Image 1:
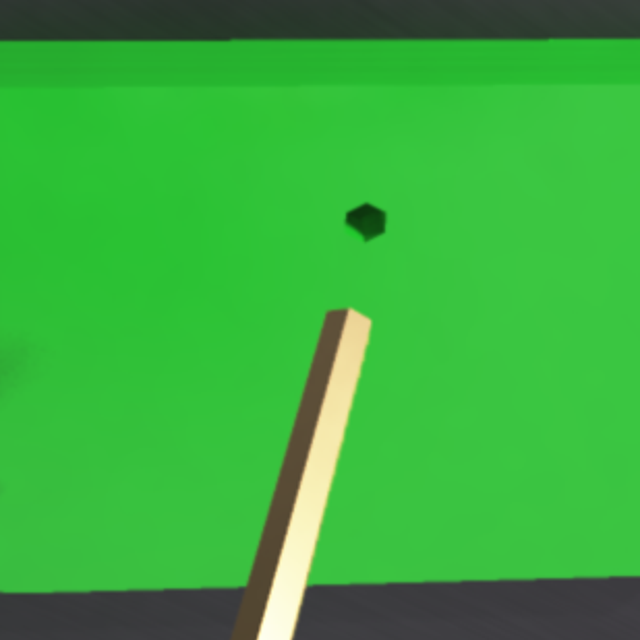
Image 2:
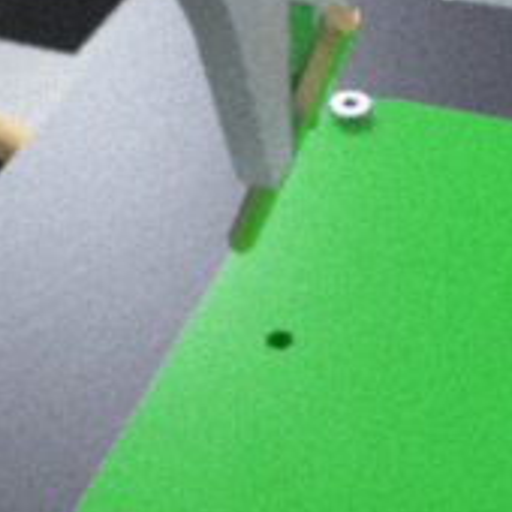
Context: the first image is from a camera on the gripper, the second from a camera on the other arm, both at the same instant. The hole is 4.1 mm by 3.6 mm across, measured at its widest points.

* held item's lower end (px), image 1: (348, 320)
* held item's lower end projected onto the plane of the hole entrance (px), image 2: (248, 352)
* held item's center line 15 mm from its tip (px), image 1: (293, 524)
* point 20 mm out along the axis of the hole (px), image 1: (398, 363)
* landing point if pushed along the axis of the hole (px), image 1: (326, 192)
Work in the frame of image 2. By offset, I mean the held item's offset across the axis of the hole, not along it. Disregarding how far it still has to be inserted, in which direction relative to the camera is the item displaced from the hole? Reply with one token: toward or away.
toward
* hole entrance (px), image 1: (365, 222)
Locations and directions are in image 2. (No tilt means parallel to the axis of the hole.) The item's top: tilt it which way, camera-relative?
Away from the camera.
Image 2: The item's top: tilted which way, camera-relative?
Toward the camera.
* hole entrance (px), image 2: (279, 339)
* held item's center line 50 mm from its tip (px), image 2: (334, 30)
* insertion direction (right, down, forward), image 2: [0.06, 0.78, 0.63]
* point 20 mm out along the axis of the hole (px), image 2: (273, 224)
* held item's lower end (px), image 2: (240, 242)
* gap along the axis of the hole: 19.1 mm
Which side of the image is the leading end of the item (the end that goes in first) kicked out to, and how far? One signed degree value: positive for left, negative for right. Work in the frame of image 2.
12°
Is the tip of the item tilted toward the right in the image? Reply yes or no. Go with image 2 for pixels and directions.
no
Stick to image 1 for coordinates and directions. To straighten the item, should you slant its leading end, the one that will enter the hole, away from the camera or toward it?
away
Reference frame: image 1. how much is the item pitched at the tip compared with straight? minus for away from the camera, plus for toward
+18°
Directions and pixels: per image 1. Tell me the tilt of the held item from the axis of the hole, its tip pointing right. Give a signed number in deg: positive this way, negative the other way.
22
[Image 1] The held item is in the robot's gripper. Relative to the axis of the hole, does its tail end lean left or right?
left
